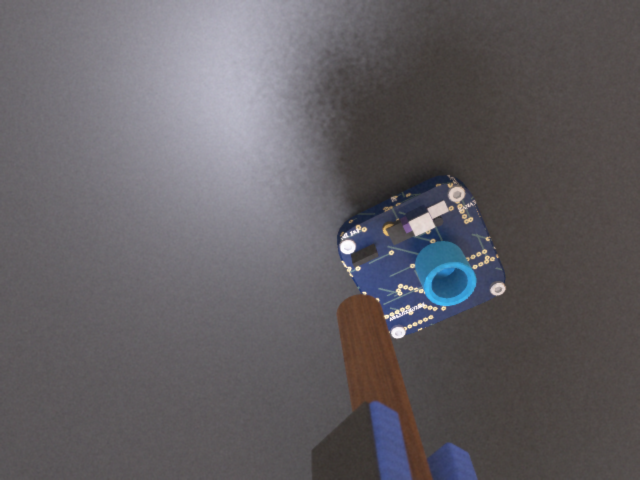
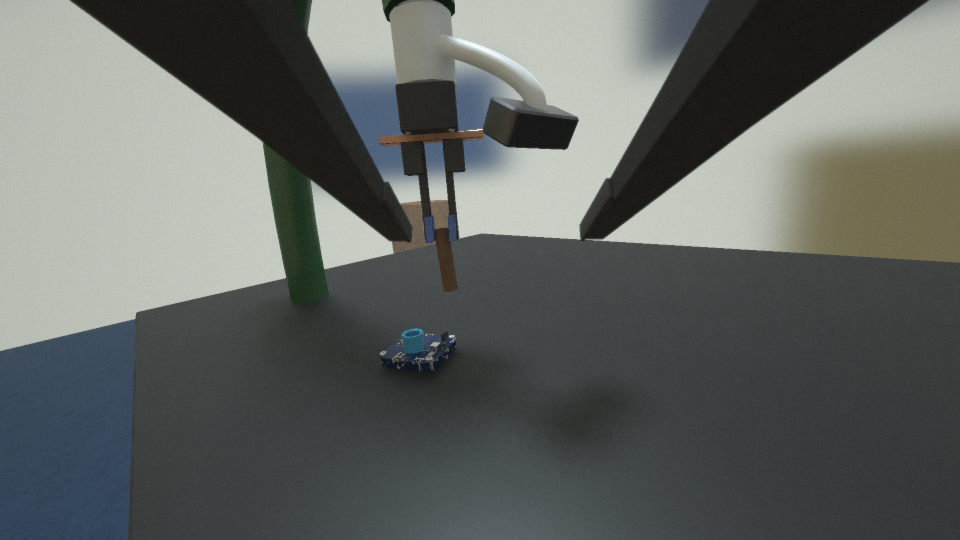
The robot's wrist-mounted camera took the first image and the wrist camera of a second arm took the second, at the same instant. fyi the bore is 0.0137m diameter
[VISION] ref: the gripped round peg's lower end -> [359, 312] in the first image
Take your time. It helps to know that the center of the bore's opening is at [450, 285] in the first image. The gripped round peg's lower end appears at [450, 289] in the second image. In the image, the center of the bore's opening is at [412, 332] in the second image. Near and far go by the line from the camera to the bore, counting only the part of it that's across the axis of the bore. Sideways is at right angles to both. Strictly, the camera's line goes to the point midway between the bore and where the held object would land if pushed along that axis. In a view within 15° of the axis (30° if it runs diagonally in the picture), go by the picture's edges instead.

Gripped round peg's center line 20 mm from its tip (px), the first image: [370, 361]
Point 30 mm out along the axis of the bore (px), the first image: [476, 337]
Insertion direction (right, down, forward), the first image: [-0.04, -0.48, 0.88]
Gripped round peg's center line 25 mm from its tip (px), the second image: [446, 263]
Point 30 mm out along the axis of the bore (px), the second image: [407, 302]
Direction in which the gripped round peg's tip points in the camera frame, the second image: [0.13, 0.96, 0.24]
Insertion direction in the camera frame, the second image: [0.09, 0.97, 0.24]
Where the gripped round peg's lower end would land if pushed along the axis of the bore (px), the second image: [454, 323]
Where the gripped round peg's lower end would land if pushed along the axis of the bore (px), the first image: [348, 253]
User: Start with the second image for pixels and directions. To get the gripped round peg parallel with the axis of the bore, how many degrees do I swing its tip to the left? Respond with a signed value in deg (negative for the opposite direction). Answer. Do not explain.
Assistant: 2
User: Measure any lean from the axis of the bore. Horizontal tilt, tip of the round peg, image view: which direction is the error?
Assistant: Right
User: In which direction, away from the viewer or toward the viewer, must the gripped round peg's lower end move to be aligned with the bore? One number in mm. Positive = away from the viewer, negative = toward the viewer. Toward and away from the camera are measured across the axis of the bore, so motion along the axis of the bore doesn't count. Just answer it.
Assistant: -6.6
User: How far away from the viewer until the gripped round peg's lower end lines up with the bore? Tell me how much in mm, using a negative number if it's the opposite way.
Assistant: -6.6
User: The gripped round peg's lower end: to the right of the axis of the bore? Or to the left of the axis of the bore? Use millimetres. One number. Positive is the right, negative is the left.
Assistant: 40.7
